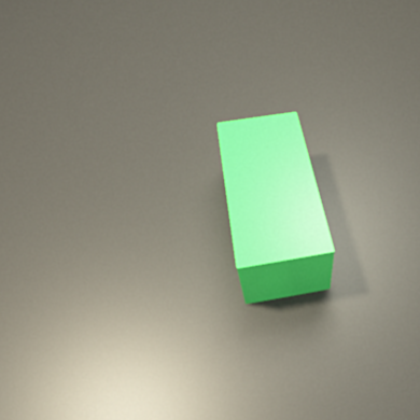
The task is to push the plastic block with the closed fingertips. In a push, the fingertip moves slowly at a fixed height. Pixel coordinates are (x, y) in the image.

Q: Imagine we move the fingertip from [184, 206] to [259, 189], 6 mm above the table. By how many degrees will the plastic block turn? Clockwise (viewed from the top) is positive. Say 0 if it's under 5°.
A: 33
